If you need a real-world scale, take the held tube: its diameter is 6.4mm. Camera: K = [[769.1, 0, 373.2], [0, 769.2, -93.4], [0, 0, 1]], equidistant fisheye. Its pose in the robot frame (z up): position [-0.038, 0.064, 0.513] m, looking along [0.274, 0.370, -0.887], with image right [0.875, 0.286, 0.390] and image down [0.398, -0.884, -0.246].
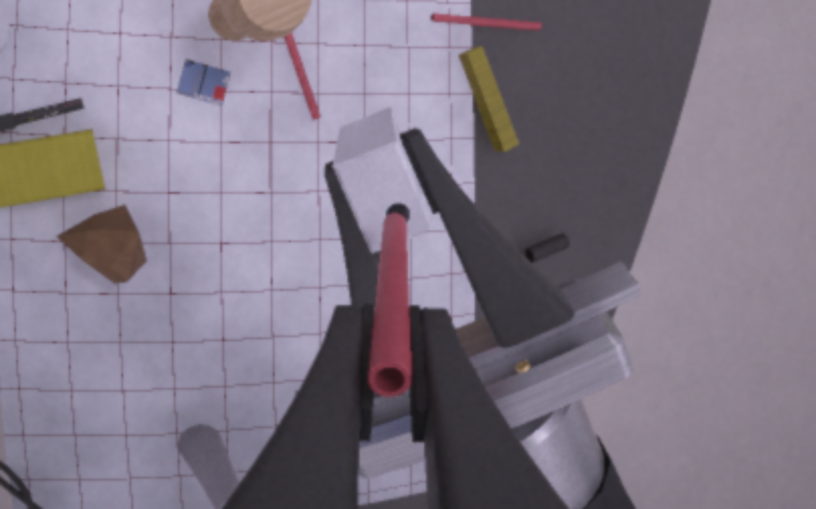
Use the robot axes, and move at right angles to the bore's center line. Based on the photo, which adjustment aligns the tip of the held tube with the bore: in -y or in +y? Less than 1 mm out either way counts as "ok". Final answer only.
ok
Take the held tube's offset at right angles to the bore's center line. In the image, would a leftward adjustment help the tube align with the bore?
No
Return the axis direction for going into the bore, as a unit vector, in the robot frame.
[0.31, 0.27, -0.91]
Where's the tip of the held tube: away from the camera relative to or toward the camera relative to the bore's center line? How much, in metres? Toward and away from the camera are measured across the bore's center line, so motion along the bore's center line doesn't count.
Toward, 0.001 m
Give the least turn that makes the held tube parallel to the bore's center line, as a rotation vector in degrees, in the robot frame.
[2, 3, 2]
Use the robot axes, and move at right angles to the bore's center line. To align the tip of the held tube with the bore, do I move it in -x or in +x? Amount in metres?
+x, 0.001 m
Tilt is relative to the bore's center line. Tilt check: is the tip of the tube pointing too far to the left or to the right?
right
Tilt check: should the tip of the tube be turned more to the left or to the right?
left
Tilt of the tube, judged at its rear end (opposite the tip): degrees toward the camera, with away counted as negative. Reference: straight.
3.4°
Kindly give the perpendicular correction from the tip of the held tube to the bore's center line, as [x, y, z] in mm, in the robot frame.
[1.4, -0.2, 0.4]
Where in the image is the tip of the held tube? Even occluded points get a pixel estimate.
(394, 224)
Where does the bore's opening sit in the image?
(398, 214)
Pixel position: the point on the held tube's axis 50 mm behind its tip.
(392, 282)
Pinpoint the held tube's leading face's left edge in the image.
(383, 225)
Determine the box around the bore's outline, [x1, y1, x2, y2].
[385, 202, 410, 226]
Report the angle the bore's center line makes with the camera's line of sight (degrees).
17.1°
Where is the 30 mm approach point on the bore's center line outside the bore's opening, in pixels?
(402, 248)
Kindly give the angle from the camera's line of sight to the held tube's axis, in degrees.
14.6°
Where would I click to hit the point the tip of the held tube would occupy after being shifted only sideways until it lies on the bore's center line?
(399, 226)
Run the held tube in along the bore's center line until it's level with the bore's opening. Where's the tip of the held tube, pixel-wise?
(393, 212)
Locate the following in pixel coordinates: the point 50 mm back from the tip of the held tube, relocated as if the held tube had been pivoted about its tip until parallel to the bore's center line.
(403, 294)
